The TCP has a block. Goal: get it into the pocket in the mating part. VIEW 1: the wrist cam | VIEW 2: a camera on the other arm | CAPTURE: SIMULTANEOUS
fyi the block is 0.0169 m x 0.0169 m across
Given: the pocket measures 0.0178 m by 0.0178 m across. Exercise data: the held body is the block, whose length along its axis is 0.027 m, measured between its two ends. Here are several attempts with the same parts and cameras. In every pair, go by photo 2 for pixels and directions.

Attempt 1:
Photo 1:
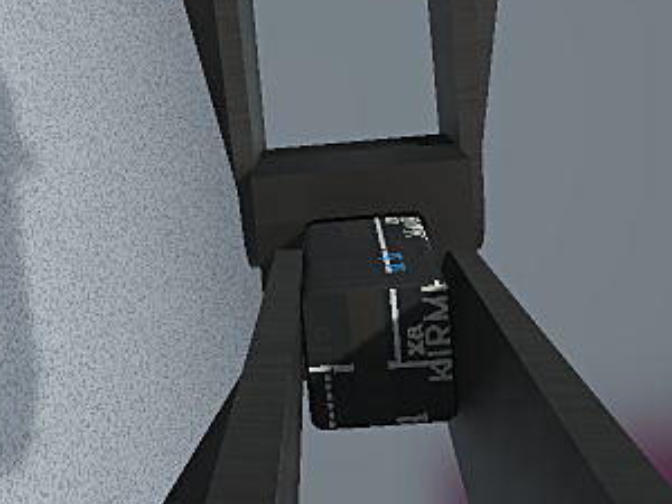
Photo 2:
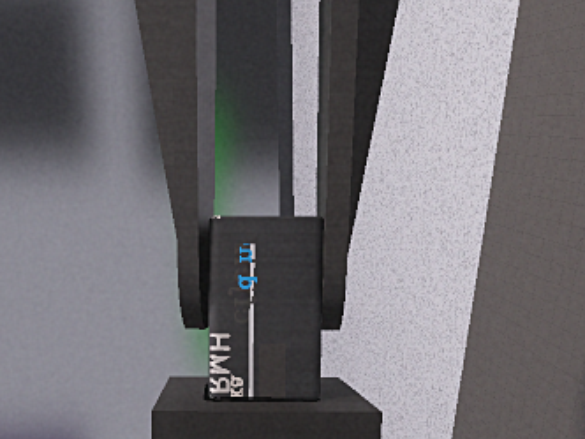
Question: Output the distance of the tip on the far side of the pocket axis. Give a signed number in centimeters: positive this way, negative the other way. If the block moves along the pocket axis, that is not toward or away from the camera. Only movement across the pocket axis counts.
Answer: 0.01

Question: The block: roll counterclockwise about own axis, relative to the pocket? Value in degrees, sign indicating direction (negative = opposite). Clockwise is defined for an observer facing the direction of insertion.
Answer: 0

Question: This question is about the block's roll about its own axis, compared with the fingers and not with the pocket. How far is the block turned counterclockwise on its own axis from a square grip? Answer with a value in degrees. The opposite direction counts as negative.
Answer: 5

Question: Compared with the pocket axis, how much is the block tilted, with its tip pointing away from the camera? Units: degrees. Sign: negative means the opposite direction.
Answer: 0
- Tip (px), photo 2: (261, 390)
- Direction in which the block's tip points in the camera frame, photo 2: [0.00, 0.99, 0.11]

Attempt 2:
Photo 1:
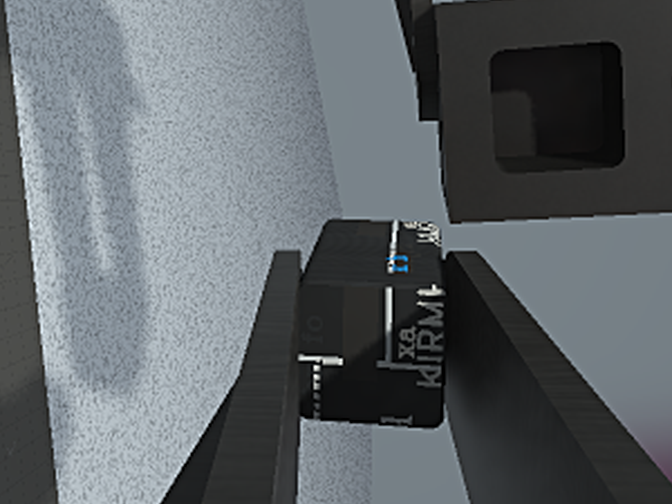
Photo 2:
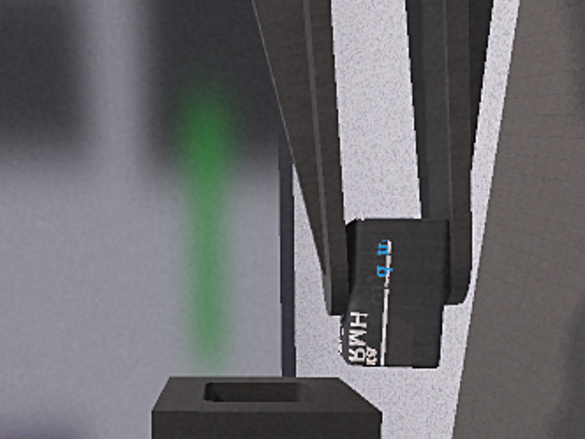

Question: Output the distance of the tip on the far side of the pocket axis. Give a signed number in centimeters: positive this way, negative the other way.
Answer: 2.67

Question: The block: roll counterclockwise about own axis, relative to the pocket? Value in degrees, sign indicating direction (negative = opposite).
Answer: -5

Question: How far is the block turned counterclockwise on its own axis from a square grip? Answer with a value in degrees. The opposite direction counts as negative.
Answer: 0

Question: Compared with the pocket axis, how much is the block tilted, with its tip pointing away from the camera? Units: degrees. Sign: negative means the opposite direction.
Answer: 1
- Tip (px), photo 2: (385, 361)
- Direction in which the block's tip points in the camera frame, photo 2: [-0.02, 0.99, 0.14]
